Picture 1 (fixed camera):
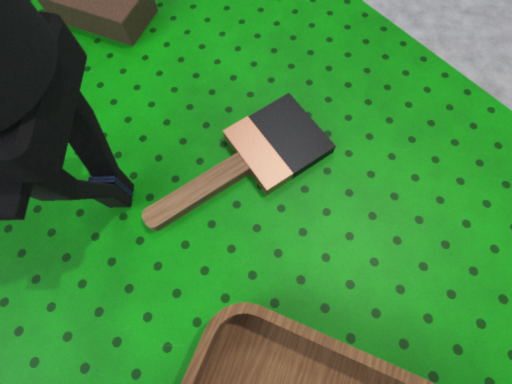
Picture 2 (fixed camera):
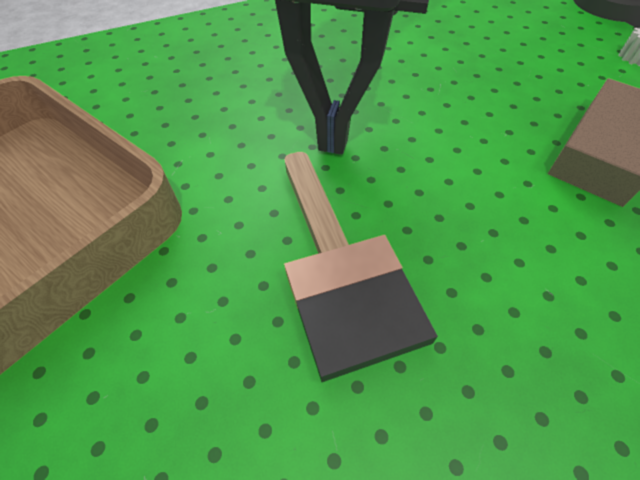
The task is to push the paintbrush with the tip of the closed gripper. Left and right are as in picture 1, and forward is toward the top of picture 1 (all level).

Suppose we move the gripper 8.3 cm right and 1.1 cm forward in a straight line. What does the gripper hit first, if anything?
The paintbrush
